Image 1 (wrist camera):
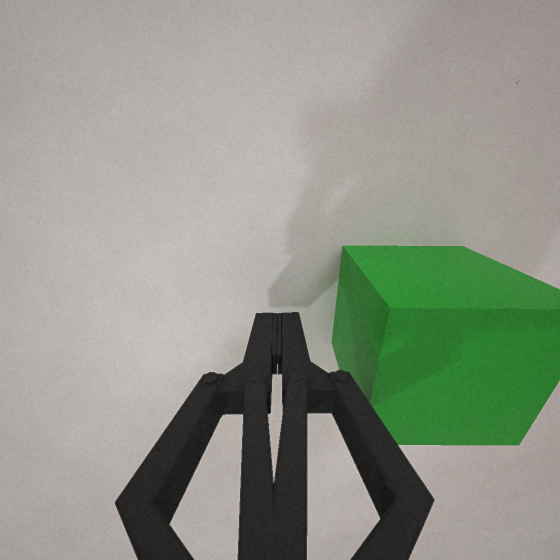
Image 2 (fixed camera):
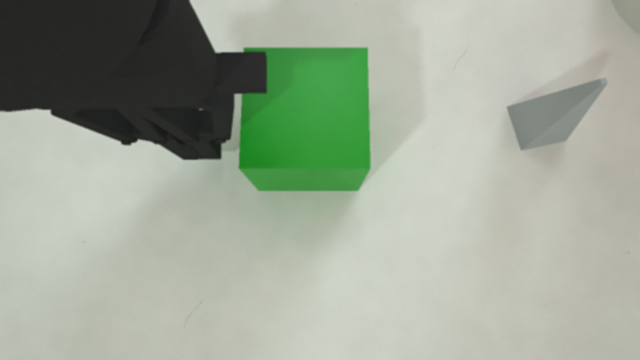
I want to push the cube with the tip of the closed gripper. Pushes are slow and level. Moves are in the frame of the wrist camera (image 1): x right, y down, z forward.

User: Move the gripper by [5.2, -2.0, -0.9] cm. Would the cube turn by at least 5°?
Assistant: Yes.

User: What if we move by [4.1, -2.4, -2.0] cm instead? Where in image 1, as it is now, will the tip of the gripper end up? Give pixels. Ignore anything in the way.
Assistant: [370, 273]

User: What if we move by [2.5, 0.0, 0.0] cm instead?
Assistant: [325, 321]
